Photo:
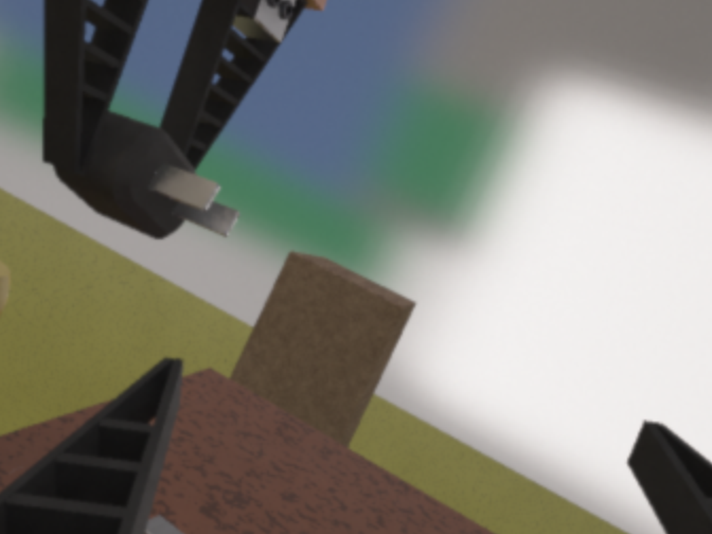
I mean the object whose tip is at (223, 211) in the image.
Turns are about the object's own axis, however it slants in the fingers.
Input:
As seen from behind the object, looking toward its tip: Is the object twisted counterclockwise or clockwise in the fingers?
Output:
counterclockwise
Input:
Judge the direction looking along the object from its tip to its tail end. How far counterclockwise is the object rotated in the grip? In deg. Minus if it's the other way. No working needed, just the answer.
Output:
-18
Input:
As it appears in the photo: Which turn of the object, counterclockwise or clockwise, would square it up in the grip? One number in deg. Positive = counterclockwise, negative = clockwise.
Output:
18
